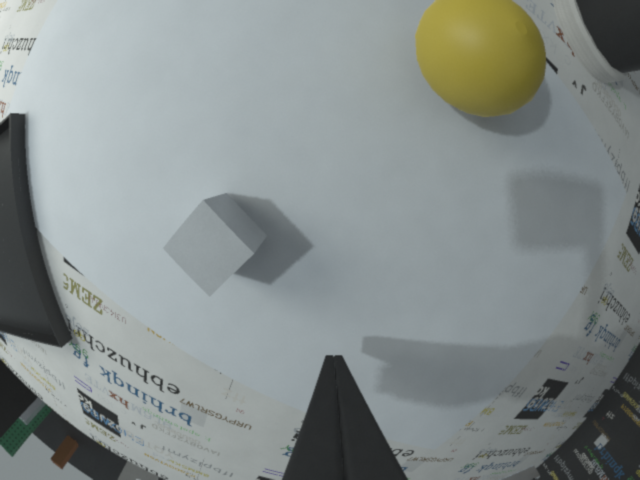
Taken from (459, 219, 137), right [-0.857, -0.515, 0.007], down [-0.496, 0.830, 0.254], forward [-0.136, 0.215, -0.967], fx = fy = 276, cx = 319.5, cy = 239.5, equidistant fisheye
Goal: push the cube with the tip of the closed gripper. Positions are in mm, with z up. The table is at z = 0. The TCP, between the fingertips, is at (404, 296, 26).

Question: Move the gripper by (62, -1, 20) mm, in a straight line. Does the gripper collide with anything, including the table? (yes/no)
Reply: no

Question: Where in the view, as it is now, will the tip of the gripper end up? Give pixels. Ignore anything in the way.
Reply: (209, 327)

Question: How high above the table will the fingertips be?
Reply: 46 mm

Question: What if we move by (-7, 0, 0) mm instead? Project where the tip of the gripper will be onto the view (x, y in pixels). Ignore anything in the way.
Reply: (344, 367)

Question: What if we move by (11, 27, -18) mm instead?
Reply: (291, 365)

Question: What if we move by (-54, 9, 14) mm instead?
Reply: (405, 419)

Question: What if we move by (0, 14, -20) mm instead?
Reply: (319, 356)

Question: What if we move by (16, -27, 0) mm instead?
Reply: (334, 310)
